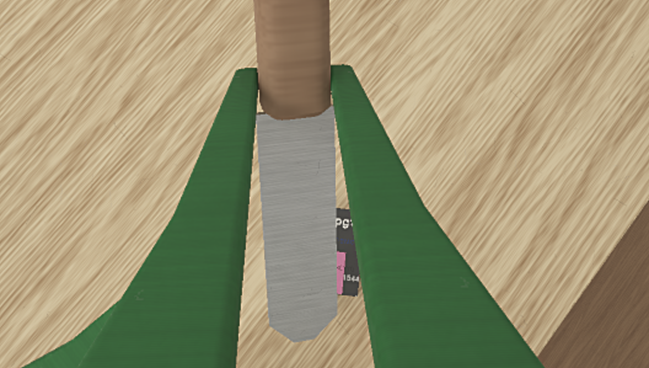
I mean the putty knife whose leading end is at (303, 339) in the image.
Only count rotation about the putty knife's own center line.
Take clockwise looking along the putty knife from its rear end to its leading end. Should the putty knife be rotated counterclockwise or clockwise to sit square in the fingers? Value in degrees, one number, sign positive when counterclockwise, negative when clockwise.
-10
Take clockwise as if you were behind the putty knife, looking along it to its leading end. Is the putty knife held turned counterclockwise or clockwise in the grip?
Counterclockwise
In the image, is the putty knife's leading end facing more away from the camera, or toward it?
Away
